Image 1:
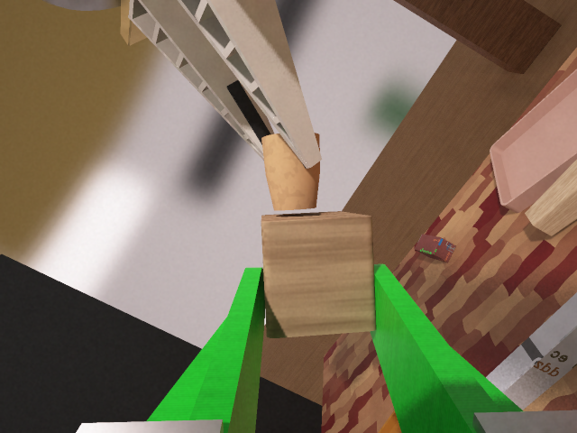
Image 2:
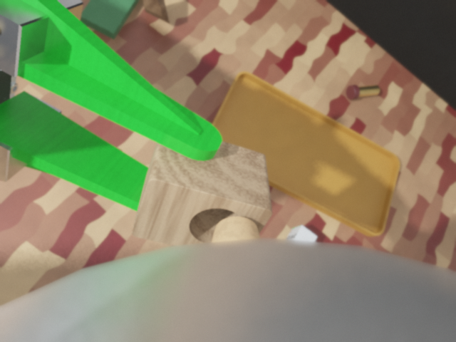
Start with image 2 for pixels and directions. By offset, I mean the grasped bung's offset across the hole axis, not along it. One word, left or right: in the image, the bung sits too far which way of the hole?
right

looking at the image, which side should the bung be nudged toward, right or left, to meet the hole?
left

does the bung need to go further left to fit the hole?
yes
